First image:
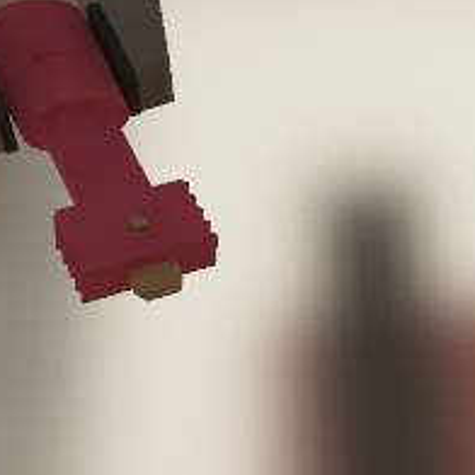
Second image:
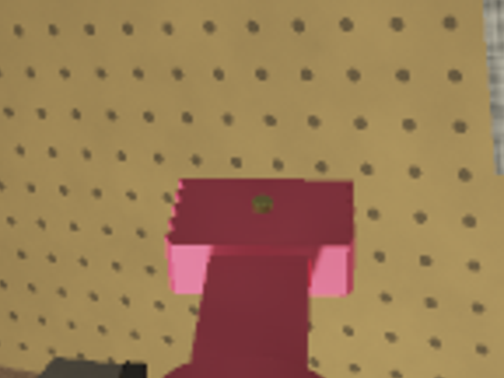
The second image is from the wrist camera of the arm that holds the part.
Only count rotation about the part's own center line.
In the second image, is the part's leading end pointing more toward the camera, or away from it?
away

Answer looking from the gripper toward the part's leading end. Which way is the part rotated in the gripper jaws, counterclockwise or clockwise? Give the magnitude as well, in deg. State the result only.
counterclockwise, 7 degrees

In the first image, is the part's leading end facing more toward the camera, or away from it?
toward
